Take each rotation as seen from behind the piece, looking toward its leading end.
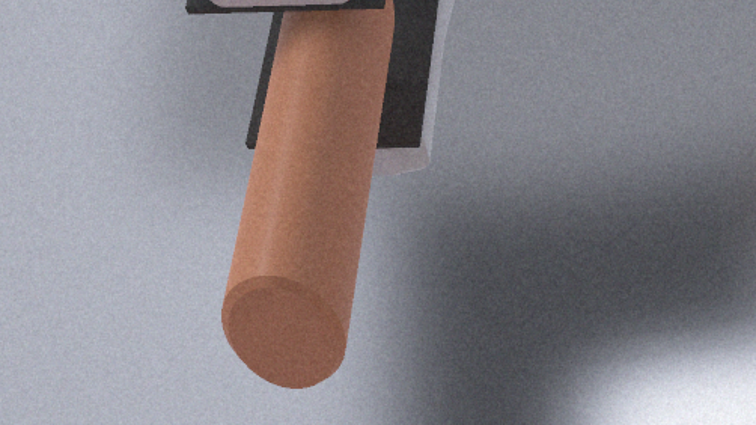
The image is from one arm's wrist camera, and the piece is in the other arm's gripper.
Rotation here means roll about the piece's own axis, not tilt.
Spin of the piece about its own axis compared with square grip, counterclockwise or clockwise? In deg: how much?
Counterclockwise, 9 degrees
